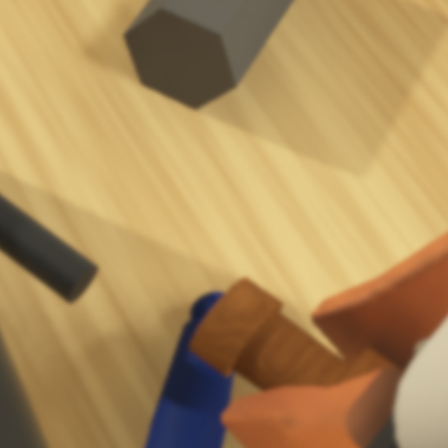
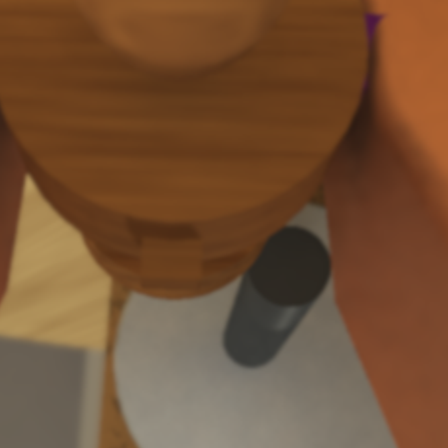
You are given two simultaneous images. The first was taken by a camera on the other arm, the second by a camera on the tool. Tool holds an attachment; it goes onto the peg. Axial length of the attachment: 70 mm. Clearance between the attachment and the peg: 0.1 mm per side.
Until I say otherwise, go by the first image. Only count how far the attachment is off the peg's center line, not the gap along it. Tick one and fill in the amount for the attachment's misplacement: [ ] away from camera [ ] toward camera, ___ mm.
Away from camera, 8 mm
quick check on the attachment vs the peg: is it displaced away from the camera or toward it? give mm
away from the camera, 8 mm
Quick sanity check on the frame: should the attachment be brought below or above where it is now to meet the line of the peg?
Below
